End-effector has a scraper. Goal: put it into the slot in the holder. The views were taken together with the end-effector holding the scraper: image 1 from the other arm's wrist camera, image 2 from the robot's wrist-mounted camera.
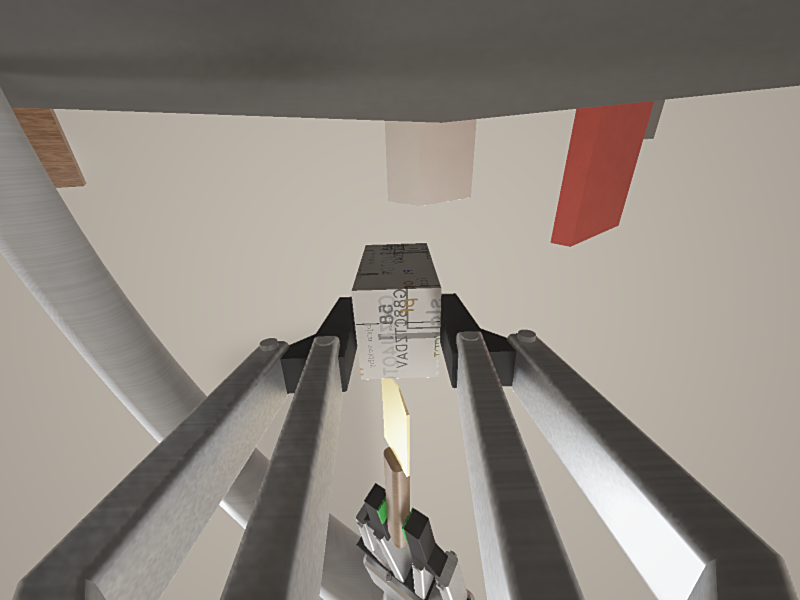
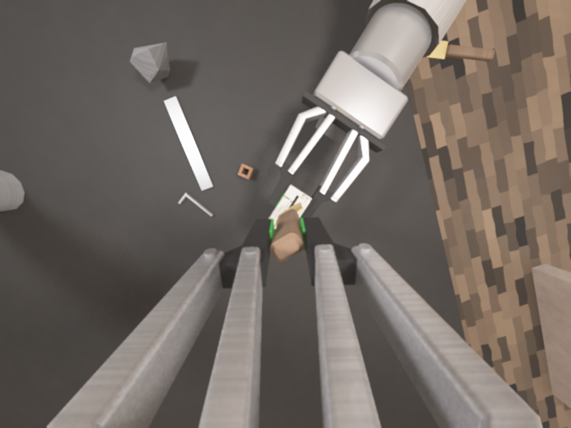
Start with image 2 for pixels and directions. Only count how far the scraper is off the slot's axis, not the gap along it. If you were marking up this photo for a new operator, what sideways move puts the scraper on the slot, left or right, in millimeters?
Right, 1.8 mm
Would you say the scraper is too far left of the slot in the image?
Yes
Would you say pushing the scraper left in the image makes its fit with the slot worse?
Yes
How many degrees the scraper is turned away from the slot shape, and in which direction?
26° clockwise
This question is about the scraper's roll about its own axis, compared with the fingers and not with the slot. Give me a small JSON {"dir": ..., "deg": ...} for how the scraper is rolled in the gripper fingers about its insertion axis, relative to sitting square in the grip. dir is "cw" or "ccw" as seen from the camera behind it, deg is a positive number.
{"dir": "ccw", "deg": 29}
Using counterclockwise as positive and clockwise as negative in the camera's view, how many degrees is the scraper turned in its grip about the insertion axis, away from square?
+29°
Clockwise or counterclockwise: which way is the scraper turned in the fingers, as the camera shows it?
counterclockwise
